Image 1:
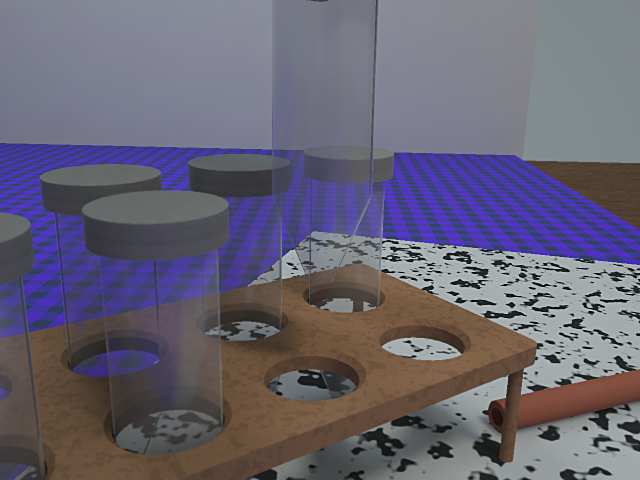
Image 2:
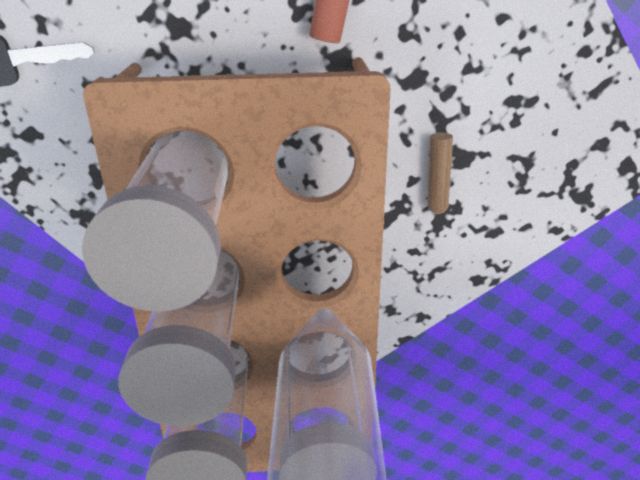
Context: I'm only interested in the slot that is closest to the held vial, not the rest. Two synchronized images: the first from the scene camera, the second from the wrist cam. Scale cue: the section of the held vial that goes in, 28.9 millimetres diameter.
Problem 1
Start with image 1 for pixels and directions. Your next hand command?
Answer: Swing the held vial's back end 4 degrees closer to the camera, pivoting on its leading end. Shift the held vial 2.1 mm left. Then push it straight in.
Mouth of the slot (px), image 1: (311, 372)
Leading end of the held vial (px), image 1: (320, 281)
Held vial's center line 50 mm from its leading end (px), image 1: (323, 111)
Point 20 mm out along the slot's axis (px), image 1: (312, 312)
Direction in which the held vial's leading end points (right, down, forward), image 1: [-0.02, 0.98, 0.22]
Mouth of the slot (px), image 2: (317, 274)
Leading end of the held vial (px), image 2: (324, 316)
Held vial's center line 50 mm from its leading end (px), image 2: (326, 425)
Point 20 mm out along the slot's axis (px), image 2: (320, 304)
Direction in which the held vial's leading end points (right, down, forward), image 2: [0.00, -0.47, 0.89]
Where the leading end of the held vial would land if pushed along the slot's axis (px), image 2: (319, 270)
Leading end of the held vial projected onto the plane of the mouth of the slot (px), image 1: (318, 371)

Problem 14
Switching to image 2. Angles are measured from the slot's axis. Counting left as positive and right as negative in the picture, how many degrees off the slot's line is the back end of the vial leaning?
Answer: 3°
